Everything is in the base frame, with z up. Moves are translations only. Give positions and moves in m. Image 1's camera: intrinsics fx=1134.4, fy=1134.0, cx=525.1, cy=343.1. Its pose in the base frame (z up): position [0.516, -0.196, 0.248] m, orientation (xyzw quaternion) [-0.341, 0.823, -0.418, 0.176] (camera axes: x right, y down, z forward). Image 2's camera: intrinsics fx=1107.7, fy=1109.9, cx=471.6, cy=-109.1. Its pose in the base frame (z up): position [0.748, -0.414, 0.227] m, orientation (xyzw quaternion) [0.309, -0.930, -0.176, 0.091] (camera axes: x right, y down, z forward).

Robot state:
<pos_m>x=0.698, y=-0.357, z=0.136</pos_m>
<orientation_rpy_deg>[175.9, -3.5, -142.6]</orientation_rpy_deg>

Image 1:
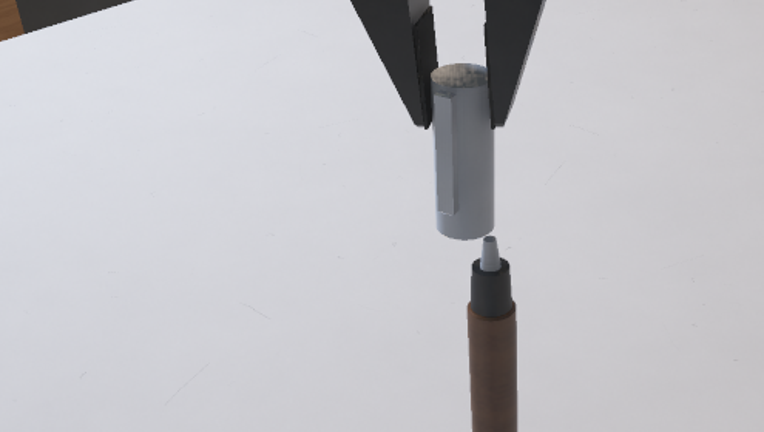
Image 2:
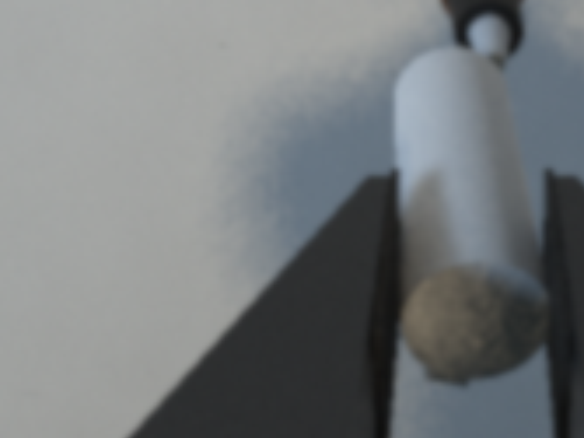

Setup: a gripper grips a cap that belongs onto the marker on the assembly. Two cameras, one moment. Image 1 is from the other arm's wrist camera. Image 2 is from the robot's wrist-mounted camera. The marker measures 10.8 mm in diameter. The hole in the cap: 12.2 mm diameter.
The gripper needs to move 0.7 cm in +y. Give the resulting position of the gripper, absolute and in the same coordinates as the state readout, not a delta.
x=0.698, y=-0.350, z=0.136

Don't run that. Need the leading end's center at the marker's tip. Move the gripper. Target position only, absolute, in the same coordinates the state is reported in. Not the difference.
x=0.695, y=-0.362, z=0.132

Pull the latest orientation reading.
[175.9, -3.5, -142.6]
